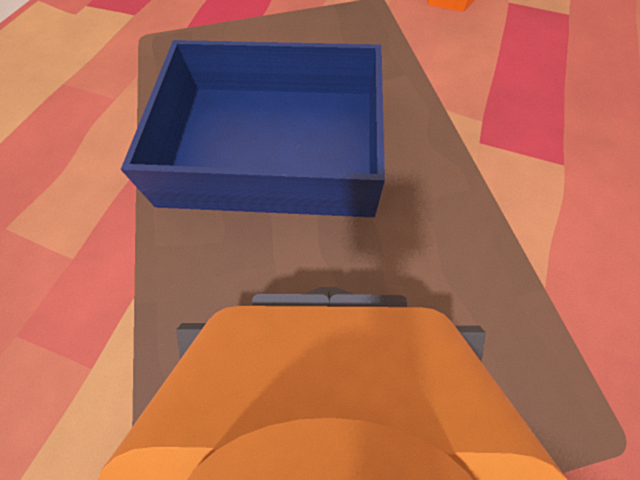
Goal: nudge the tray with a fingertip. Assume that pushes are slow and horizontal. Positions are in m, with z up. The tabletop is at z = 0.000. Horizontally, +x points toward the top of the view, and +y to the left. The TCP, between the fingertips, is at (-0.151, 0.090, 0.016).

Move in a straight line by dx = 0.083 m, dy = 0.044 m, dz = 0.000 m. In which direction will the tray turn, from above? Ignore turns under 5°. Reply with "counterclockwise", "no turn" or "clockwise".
clockwise

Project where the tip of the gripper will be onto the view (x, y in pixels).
(259, 175)

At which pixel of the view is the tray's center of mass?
(271, 132)
